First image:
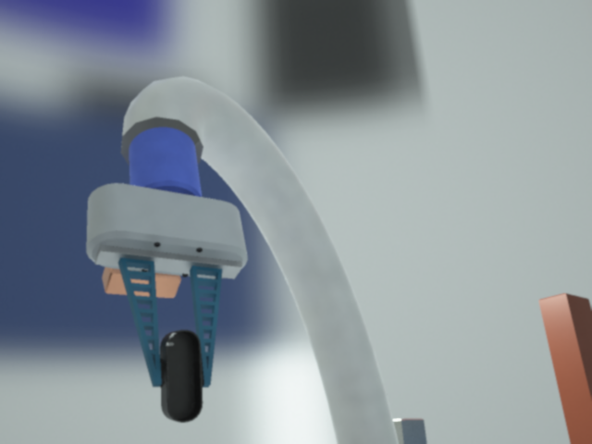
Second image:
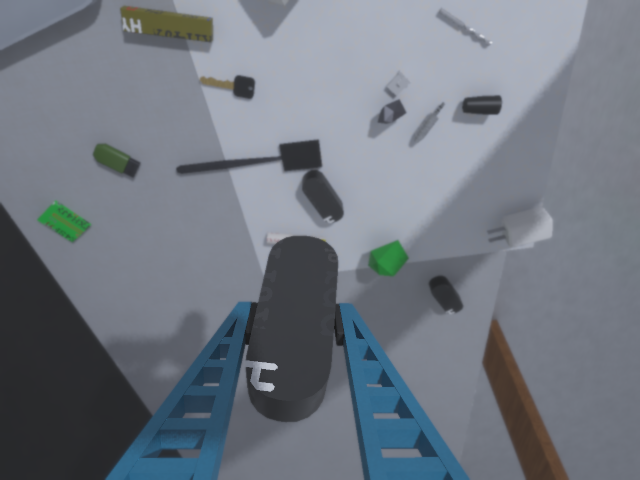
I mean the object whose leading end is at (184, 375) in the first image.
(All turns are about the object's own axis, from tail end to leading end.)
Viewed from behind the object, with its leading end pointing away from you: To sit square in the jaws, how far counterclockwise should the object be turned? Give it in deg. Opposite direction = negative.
5.9
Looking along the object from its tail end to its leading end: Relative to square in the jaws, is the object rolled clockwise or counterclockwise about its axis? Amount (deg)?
clockwise, 5.9 deg
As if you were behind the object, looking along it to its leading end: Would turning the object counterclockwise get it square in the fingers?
yes
